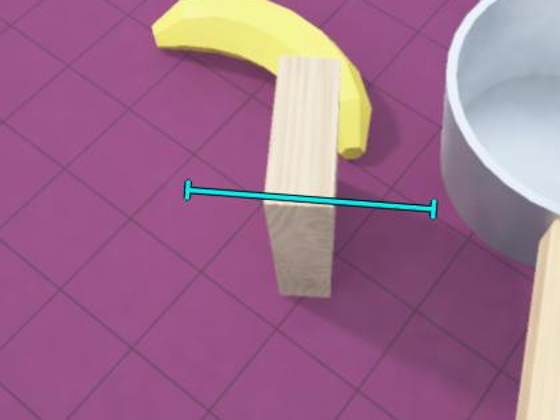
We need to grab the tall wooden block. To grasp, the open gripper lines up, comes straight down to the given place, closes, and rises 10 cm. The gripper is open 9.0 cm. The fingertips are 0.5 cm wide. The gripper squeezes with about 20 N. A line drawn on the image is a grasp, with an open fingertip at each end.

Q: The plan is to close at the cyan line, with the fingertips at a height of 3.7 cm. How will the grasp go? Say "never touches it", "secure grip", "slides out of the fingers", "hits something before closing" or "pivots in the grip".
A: secure grip
